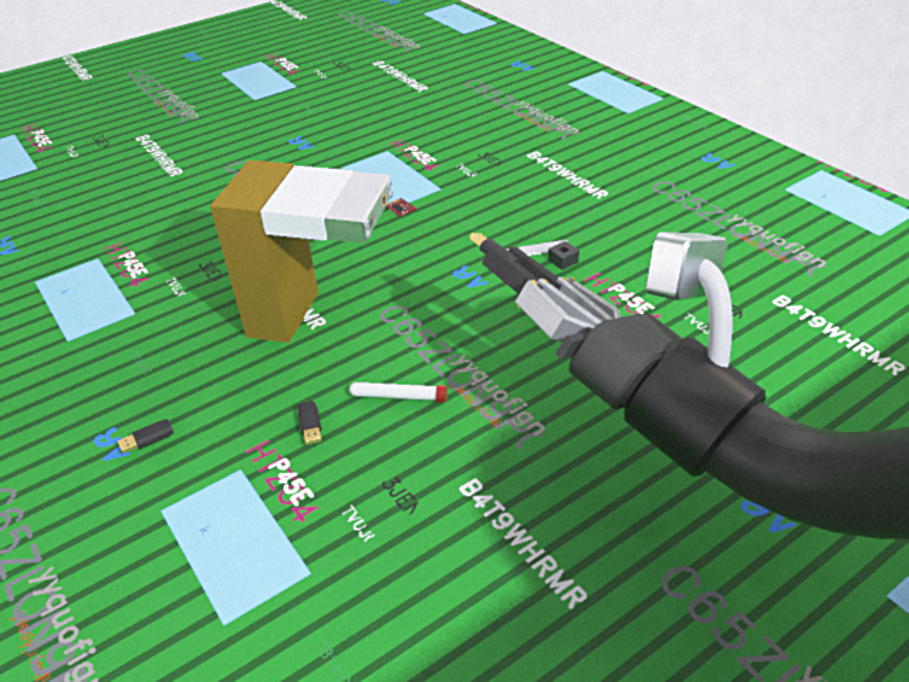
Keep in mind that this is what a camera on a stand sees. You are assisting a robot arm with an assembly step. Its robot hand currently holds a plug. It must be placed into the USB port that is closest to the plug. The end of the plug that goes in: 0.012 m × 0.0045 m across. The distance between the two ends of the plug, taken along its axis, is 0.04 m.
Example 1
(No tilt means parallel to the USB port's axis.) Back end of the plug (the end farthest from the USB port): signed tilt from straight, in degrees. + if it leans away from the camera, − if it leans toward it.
-21°
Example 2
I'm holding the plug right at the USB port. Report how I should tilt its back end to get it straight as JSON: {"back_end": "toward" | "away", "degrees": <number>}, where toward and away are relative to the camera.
{"back_end": "away", "degrees": 21}
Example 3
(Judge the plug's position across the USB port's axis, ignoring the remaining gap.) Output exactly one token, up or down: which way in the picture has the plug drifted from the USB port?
down
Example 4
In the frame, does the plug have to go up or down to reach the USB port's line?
It has to go up in the frame.
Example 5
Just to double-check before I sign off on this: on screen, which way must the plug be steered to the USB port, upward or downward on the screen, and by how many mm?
Upward, 3.1 mm
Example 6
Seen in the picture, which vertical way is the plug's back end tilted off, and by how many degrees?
Down, 28°
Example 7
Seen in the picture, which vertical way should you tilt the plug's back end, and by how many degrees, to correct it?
Up, 28°
